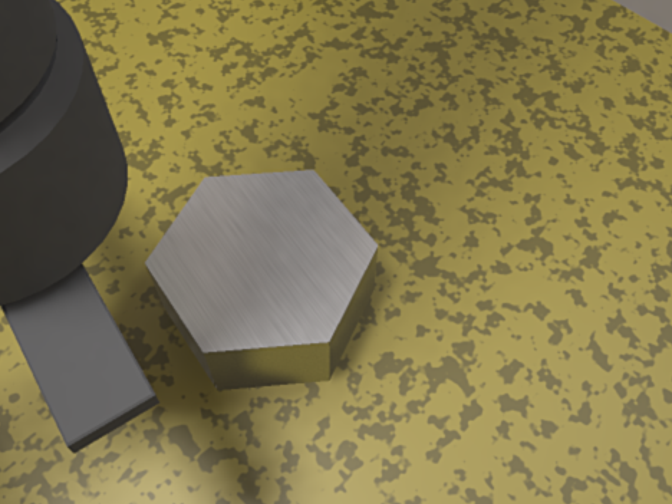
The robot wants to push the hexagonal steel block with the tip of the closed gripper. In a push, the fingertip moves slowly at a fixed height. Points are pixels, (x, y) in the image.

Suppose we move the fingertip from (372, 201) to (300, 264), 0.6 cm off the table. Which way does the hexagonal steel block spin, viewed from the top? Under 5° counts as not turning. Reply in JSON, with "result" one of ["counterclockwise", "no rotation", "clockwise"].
{"result": "no rotation"}
